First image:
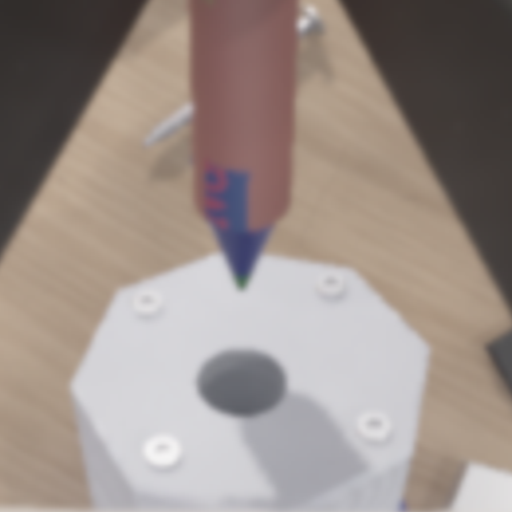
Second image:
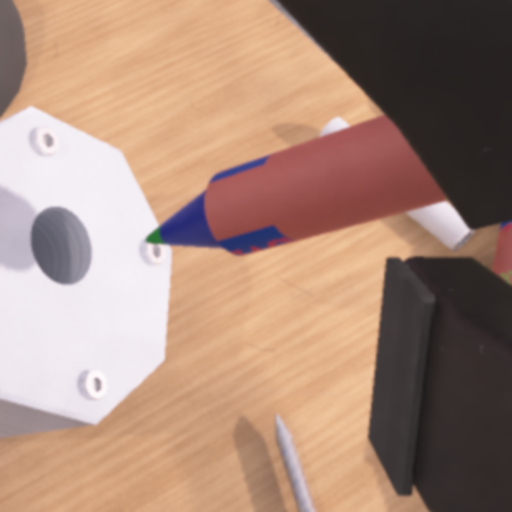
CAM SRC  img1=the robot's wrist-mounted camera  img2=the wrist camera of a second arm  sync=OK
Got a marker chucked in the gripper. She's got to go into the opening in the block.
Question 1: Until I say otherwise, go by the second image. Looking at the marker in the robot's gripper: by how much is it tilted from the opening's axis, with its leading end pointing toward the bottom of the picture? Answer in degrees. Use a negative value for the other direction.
0.0
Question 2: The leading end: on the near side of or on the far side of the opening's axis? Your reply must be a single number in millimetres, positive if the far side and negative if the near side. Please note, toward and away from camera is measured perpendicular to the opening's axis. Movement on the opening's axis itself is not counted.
2.4
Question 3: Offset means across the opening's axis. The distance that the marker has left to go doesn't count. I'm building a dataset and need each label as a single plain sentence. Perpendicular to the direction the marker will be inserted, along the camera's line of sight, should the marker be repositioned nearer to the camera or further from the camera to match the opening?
It should be repositioned nearer to the camera.
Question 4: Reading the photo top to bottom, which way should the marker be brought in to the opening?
Toward the top
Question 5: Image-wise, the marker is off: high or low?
Low
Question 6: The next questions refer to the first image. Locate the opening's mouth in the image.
(241, 381)
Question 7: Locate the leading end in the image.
(241, 288)
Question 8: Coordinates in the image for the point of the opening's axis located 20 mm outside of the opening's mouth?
(242, 310)
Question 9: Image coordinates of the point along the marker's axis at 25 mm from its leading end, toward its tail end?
(242, 179)
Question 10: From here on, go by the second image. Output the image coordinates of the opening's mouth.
(62, 245)
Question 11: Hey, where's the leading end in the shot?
(147, 239)
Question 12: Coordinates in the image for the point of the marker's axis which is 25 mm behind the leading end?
(251, 207)
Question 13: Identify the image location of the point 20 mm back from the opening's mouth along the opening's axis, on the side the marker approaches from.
(131, 222)
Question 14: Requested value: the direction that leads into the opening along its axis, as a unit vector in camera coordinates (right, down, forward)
[-0.66, 0.17, 0.73]
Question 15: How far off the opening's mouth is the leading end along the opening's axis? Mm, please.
20.3 mm
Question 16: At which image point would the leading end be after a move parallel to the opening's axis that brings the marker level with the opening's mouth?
(76, 261)
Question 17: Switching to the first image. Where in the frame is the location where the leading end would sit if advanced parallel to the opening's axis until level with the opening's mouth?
(240, 361)
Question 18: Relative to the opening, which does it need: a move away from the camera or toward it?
toward
